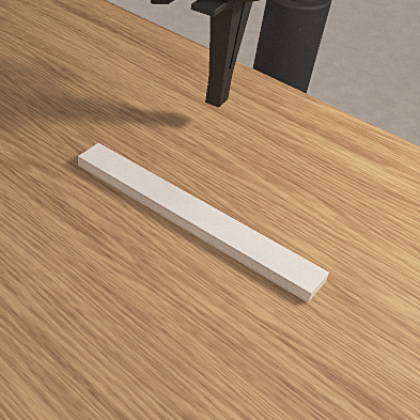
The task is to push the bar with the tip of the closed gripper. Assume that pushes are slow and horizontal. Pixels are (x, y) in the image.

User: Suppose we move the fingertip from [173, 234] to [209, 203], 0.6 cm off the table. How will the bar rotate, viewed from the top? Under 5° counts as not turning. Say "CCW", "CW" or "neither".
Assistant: CCW
